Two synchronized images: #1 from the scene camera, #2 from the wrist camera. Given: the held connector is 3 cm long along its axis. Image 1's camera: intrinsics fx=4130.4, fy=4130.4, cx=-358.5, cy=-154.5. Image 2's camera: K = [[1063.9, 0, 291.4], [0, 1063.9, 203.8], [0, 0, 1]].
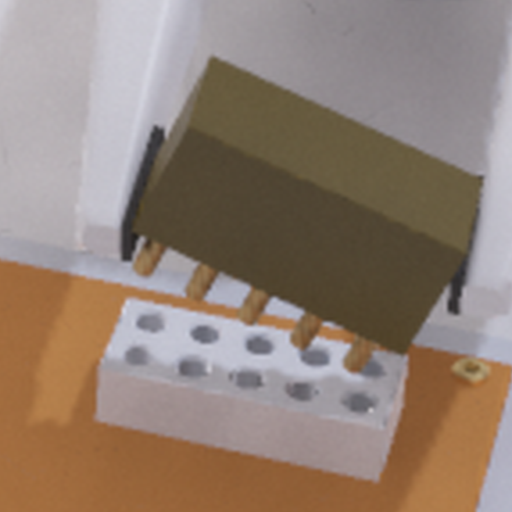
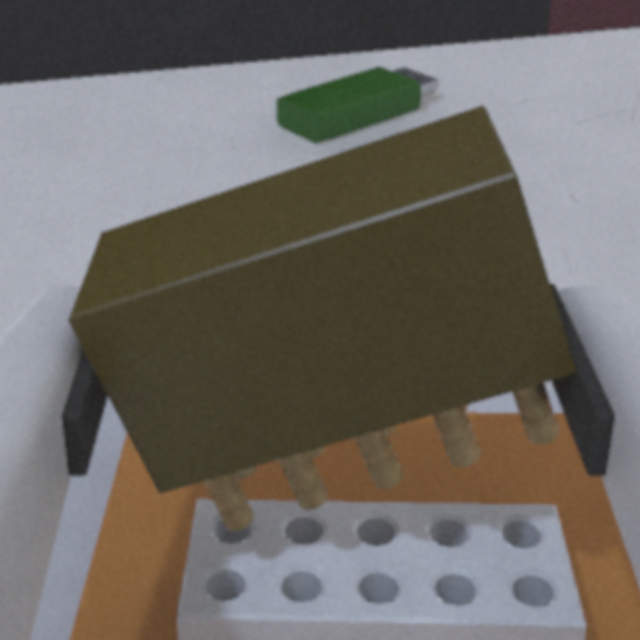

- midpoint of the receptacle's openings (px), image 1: (253, 360)
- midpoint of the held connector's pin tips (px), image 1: (252, 299)
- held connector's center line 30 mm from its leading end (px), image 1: (337, 153)
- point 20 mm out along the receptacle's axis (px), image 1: (264, 248)
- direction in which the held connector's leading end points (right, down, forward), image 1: [-0.29, 0.73, 0.61]
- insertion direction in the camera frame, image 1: [0.01, 0.85, 0.53]
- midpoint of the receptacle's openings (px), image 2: (377, 555)
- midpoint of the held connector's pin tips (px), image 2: (385, 452)
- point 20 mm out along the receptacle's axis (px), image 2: (380, 406)
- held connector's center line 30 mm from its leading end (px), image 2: (285, 206)
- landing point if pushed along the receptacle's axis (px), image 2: (382, 541)
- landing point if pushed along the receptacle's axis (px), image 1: (246, 368)
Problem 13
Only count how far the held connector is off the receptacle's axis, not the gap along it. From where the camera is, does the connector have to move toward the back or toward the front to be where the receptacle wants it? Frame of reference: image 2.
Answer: front
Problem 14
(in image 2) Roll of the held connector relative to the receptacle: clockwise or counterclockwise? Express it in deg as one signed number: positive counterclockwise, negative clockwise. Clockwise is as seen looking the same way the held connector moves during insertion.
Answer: +2
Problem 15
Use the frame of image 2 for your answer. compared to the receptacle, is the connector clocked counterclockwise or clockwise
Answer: counterclockwise
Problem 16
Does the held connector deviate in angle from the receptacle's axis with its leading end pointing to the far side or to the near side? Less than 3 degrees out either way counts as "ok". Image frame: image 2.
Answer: ok
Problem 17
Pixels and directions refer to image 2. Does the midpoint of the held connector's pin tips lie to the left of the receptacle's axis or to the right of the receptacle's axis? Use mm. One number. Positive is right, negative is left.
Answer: +1
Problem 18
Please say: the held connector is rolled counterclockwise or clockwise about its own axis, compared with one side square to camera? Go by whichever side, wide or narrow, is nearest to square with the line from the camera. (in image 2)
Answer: clockwise
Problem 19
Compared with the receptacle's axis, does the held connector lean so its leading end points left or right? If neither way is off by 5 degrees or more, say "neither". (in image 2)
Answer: right
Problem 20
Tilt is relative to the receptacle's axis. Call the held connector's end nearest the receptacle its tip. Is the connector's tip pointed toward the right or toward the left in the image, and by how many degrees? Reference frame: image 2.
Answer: Toward the right, 19°
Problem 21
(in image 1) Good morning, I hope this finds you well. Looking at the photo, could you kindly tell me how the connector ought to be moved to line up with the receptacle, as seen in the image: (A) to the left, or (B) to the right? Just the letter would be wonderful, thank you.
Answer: B
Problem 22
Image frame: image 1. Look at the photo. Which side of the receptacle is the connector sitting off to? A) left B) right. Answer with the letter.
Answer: A
